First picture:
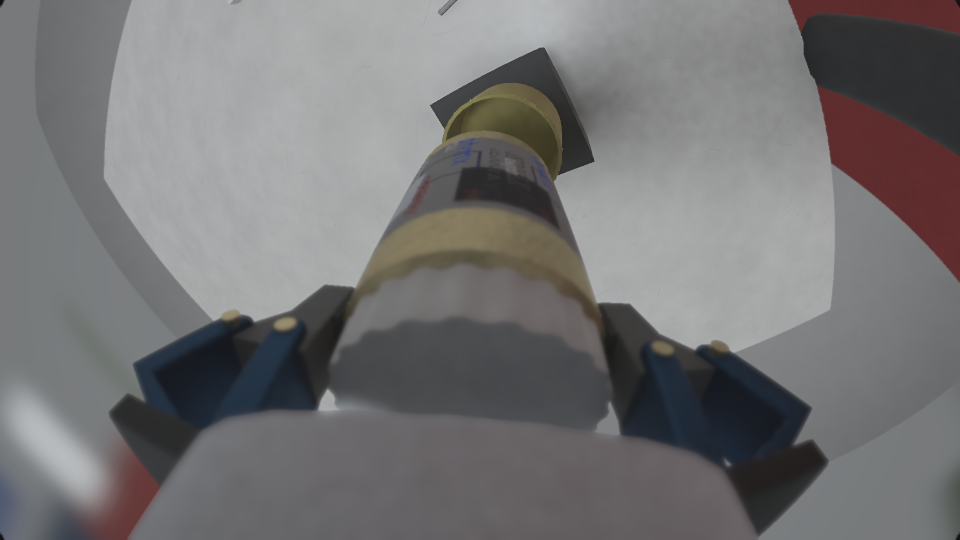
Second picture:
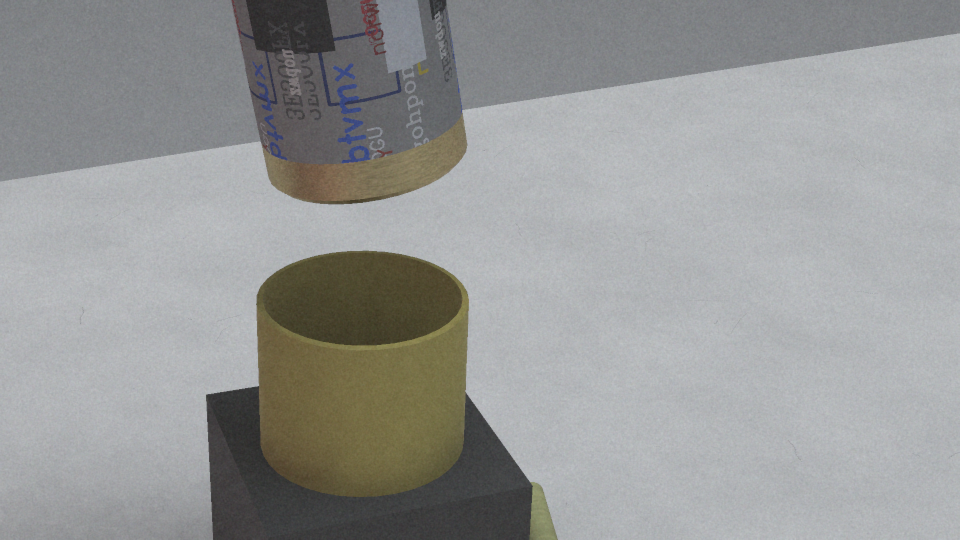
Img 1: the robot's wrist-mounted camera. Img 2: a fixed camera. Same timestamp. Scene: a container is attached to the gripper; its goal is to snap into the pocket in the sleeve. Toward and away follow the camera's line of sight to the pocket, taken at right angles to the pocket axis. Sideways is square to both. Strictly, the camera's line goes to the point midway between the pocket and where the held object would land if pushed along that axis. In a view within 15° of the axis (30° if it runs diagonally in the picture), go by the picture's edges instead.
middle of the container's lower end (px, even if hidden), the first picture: x=484, y=197
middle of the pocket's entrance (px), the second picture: x=363, y=296
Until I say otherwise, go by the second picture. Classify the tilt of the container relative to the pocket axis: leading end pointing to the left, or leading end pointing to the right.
right
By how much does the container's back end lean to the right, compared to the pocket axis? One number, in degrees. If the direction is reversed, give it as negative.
-10
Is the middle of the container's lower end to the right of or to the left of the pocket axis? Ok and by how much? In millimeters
1.6 mm right
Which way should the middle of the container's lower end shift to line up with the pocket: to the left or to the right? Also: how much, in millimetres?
1.6 mm left
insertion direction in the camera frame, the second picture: [-0.04, 0.89, 0.45]
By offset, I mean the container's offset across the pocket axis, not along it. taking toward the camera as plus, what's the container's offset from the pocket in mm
-6.0 mm
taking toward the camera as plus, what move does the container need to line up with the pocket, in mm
+6.0 mm
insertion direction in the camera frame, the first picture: [0.21, -0.60, 0.77]
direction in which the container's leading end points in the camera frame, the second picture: [0.13, 0.88, 0.45]
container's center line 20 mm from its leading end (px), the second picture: x=357, y=100
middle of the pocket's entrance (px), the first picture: x=500, y=153
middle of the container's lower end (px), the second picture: x=369, y=164
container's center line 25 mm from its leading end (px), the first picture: x=482, y=225
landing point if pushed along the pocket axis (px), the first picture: x=499, y=164
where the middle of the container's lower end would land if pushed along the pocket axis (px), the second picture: x=368, y=287
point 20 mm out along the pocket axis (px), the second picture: x=363, y=236
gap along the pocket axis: 40.4 mm
